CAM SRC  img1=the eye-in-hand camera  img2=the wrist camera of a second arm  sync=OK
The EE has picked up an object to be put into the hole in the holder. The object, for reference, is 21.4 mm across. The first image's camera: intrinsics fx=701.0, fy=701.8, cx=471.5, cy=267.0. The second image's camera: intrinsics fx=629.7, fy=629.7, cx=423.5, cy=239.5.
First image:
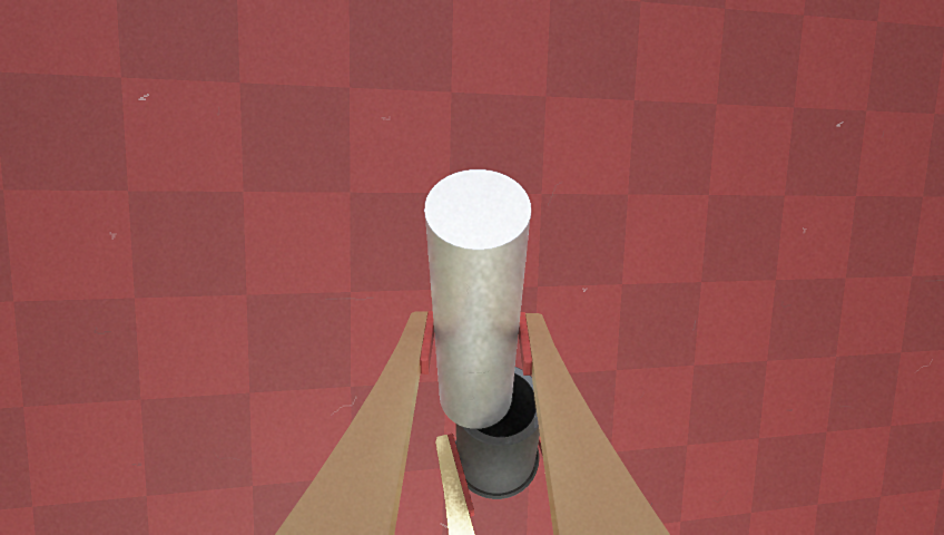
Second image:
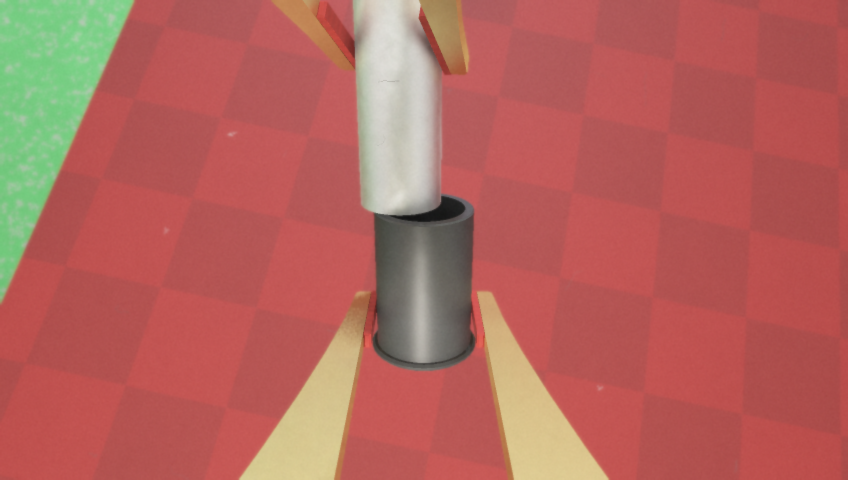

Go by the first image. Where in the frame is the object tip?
[475, 394]

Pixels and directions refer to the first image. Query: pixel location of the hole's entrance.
[499, 402]

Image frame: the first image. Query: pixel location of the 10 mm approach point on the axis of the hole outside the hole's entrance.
[500, 386]

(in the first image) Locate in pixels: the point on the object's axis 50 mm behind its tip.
[476, 299]

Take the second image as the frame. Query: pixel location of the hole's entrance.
[423, 207]

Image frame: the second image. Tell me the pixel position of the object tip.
[400, 201]

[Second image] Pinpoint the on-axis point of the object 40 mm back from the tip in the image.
[398, 46]

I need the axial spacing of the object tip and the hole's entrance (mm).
0 mm

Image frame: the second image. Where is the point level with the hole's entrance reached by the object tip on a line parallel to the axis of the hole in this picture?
[400, 202]

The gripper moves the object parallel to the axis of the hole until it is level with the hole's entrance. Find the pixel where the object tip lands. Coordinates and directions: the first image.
[475, 395]

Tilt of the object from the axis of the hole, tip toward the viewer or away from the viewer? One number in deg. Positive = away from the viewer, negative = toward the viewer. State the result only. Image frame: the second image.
0

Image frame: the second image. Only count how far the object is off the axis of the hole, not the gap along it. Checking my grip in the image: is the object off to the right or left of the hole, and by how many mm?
Left, 6 mm

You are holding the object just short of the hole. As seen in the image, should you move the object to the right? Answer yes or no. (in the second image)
Yes

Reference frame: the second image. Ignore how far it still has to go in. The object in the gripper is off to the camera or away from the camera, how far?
Away from the camera, 4 mm.

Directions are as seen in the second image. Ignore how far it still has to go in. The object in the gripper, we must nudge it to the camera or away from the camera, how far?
To the camera, 4 mm.

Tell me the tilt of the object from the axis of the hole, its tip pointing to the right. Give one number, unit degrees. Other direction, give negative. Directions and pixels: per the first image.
0
